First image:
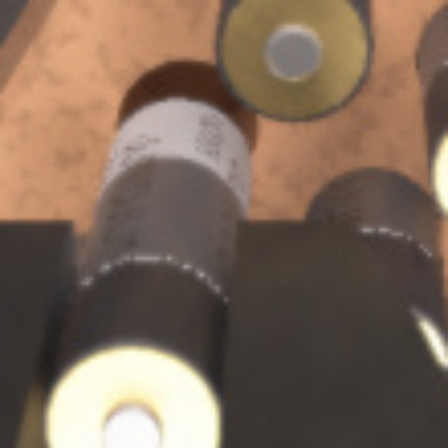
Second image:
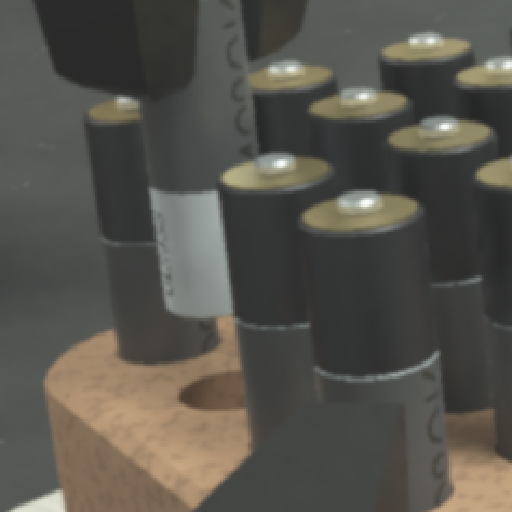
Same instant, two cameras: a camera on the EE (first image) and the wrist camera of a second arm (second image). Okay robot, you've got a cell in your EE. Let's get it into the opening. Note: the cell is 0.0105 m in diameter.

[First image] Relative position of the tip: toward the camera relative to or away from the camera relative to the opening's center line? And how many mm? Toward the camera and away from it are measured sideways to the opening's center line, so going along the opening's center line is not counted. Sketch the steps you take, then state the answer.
The first image: tip at (180, 166), opening at (187, 127)
The second image: tip at (221, 302), opening at (234, 389)
Let g be the gap along the axis, d the offset away from the first image's camera, and s the offset to the right in the first image
s ≈ 0.0 mm
In the first image it looks 2.9 mm out along the axis: 0.33 g + 0.95 d = 2.9
In the second image it looks 8.6 mm out along the axis: 0.94 g - 0.26 d + 0.24 s = 8.6
Solving: g = 9.1 mm, d = -0.1 mm
=> toward, 0.1 mm
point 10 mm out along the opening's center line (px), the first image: (179, 171)
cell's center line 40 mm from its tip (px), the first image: (138, 397)
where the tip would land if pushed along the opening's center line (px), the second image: (233, 389)
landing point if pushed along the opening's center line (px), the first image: (187, 126)
